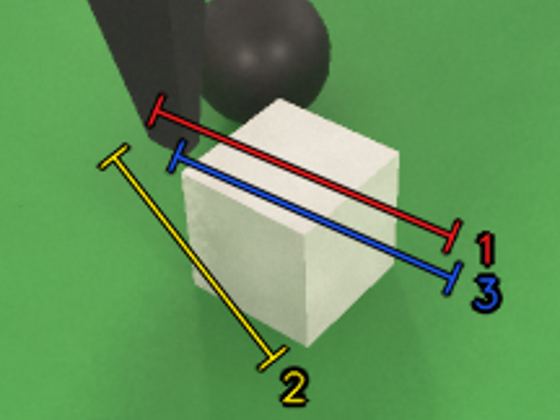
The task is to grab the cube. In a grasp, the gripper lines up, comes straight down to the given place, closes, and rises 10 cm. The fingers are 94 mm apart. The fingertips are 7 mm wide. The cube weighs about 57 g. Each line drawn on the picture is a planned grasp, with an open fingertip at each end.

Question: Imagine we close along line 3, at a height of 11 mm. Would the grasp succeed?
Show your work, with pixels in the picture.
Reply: Open fingertips: [176, 156] and [452, 278]
Way in: clear.
The fingers overlap it by 28 mm from their tips.
Width at the pads: 39 mm
Once gripped, the pads press on it head-on.
Weight: about 57 g
Center of mass: [293, 220], 12 mm horizontally from the middle of where it's gripped
The pads can hold that.
Answer: Yes
